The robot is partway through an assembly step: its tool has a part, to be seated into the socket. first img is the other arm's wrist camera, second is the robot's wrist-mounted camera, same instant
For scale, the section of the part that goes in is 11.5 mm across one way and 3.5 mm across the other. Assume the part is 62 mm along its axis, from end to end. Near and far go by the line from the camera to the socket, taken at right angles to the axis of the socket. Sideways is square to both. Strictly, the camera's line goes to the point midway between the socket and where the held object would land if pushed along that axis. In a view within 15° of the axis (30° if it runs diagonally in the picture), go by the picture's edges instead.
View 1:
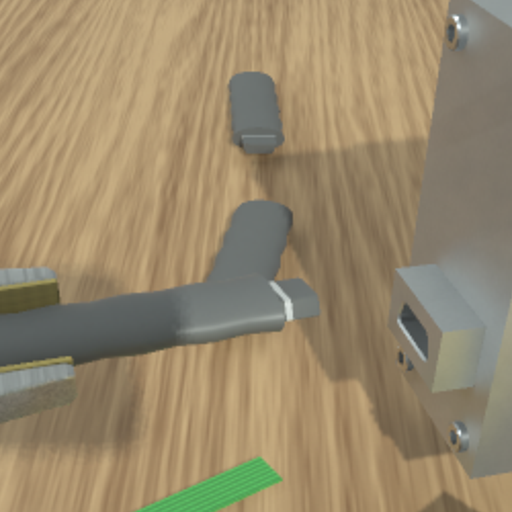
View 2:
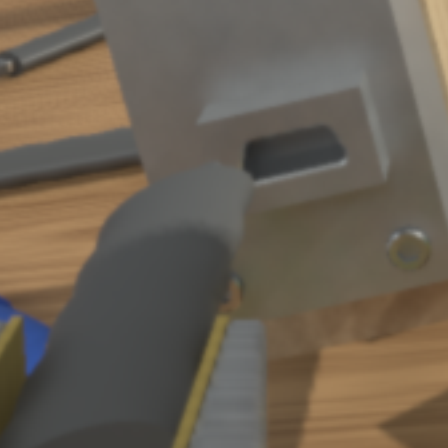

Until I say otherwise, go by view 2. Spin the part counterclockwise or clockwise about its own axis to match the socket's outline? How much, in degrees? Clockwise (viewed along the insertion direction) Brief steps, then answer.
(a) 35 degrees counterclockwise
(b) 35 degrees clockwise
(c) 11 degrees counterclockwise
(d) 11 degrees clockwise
Across its leading end, its midline runs from (179, 175) to (192, 201)
Matched to the socket, that would run from (182, 174) to (190, 202)
So it's rolled about 11° counterclockwise
Answer: d
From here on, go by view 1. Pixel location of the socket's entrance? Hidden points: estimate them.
(413, 329)
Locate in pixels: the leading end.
(309, 294)
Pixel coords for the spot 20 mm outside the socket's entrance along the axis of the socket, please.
(303, 343)
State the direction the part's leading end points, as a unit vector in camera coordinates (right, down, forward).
[0.96, -0.17, 0.24]
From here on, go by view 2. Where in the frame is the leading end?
(186, 188)
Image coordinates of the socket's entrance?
(290, 153)
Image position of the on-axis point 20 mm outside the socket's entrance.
(268, 214)
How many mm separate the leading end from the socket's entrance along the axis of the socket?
16.4 mm
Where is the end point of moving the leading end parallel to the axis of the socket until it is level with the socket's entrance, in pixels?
(211, 141)
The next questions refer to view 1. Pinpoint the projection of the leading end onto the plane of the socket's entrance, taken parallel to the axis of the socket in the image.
(396, 284)
